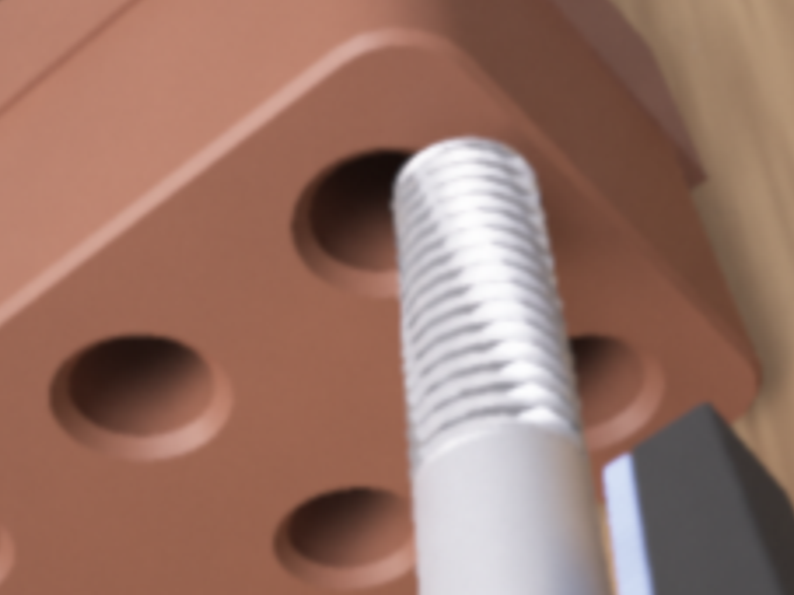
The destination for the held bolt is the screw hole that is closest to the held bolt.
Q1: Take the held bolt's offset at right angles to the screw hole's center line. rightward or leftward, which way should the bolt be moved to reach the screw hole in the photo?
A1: leftward
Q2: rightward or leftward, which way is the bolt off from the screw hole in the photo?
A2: rightward
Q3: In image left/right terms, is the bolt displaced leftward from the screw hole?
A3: No
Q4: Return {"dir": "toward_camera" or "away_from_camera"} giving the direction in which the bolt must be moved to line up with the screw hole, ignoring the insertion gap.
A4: {"dir": "away_from_camera"}
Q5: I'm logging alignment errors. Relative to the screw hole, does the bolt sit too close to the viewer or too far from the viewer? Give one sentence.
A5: It sits too close to the viewer.
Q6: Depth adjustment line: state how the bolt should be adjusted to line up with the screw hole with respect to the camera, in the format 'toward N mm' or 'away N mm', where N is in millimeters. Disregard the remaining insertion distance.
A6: away 5 mm
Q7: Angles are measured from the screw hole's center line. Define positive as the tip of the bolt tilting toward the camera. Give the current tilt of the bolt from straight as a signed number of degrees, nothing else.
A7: 2
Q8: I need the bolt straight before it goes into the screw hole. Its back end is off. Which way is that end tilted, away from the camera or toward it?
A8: Away from the camera.
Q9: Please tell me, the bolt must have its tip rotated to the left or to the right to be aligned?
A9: To the left.
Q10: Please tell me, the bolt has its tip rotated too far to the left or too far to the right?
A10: Too far to the right.
